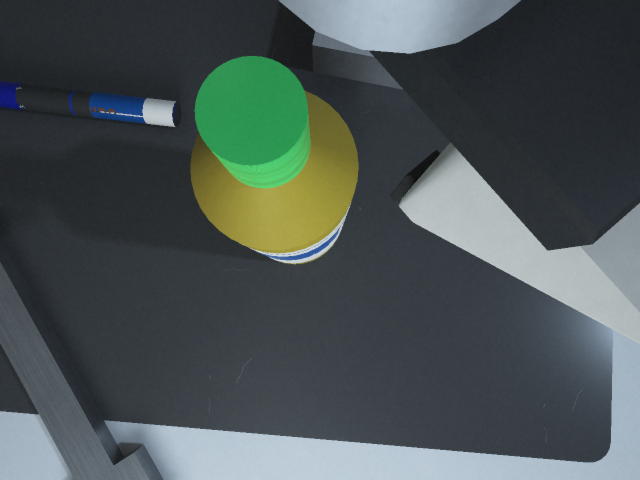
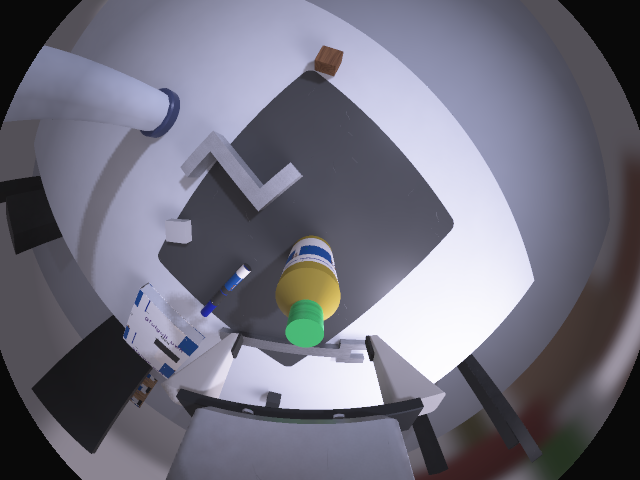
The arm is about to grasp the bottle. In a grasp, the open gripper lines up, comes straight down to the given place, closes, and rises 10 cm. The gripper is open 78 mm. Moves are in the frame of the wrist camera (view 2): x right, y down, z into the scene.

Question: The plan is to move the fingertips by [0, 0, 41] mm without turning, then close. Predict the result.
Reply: It's held firmly, and lifts cleanly.
